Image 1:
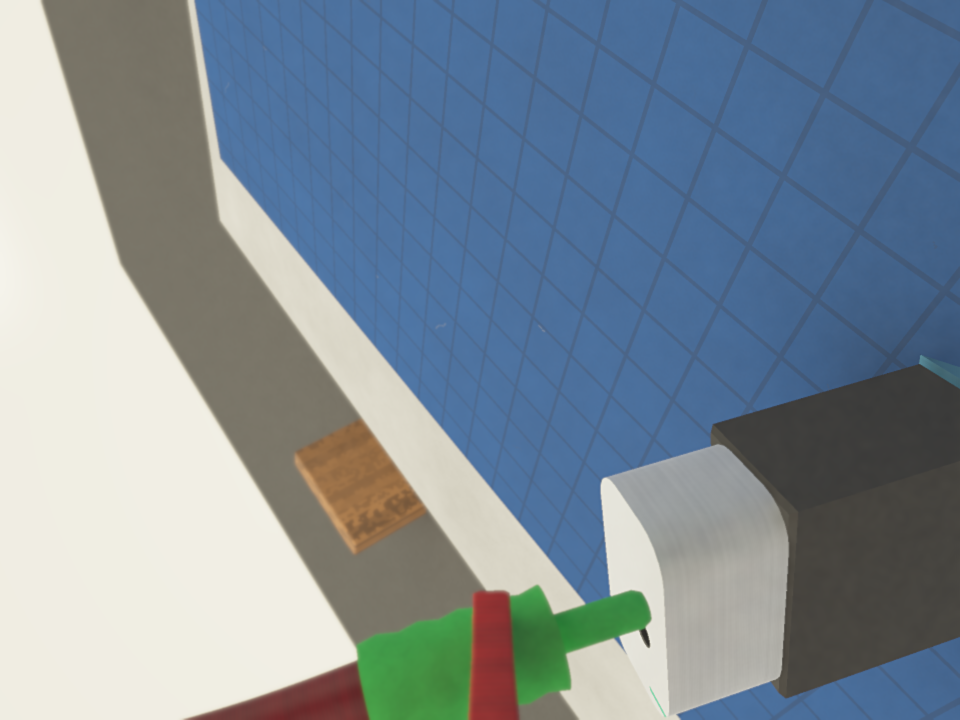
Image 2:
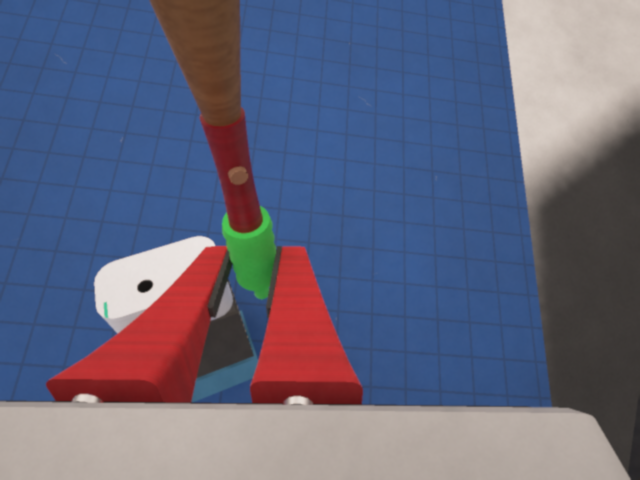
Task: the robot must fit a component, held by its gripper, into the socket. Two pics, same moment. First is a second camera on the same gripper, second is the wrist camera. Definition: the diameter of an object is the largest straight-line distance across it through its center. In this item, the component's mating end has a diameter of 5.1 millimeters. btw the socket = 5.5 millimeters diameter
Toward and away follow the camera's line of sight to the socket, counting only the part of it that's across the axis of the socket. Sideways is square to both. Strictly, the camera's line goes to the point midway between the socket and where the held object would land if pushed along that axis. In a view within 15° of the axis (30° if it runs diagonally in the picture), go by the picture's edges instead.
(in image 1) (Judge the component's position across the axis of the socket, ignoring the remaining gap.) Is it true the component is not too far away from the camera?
Yes
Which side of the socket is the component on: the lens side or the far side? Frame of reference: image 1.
the lens side
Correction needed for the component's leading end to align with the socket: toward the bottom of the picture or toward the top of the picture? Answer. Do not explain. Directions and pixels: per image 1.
Down
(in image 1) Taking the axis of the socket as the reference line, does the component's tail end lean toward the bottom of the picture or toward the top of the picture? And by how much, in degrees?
0.1 deg up
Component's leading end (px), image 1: (645, 606)
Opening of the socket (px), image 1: (643, 632)
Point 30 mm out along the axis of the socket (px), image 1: (491, 682)
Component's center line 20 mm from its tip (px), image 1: (501, 652)
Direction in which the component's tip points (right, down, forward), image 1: [0.96, -0.25, 0.16]
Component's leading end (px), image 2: (262, 294)
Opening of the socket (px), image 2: (145, 286)
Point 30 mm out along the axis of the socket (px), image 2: (111, 235)
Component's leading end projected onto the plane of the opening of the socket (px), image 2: (266, 309)
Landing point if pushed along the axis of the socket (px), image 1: (716, 583)
